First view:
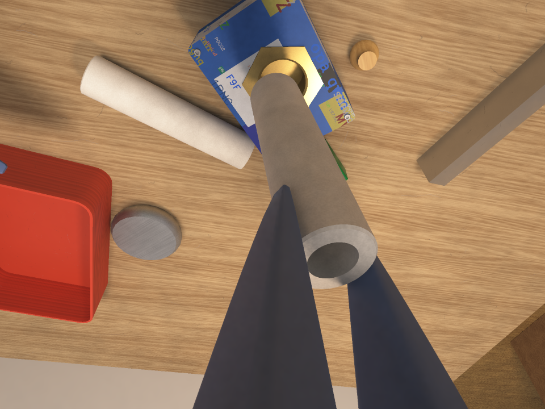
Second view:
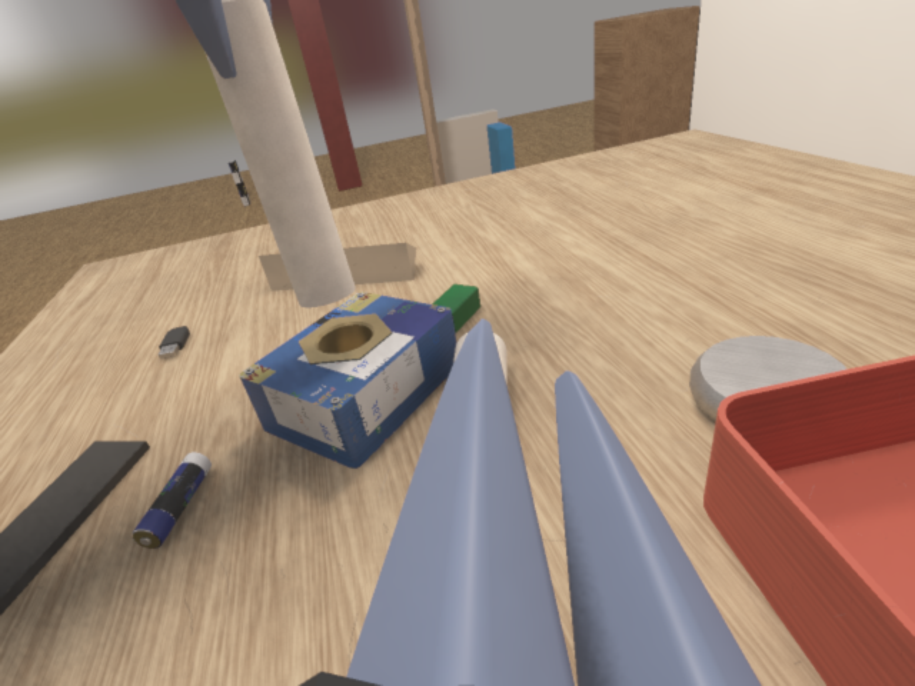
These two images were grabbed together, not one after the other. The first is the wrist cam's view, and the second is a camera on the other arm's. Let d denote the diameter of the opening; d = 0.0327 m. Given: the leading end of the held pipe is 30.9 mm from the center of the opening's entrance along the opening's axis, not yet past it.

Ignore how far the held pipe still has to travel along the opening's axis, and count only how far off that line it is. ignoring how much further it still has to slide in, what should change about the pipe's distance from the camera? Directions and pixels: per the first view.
make it farther

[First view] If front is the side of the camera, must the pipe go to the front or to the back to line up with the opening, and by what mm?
To the back, 3.5 mm.

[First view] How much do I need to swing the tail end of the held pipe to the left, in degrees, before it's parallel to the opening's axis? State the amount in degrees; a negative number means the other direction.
8

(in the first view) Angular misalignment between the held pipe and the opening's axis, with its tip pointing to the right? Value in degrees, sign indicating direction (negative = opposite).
-8

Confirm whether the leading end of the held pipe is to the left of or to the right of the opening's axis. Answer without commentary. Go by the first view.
left

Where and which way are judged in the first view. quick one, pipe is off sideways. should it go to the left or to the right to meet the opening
to the right

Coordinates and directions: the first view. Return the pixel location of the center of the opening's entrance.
x=282, y=84

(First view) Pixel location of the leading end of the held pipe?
x=275, y=98

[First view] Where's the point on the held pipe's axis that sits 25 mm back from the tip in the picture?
x=281, y=115

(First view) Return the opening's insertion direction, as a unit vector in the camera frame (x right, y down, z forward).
[0.00, -0.64, 0.76]

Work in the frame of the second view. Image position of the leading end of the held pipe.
x=327, y=295

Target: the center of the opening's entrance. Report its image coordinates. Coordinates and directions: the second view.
x=344, y=336

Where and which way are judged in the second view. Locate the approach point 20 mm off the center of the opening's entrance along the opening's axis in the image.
x=335, y=307

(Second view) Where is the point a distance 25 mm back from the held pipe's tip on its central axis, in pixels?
x=312, y=252

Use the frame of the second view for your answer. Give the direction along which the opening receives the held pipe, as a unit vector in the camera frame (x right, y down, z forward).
[0.14, 0.84, 0.53]

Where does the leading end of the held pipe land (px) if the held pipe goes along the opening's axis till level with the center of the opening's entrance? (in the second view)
x=342, y=342

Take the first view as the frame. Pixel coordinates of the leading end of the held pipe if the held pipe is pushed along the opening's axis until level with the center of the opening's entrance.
x=275, y=79
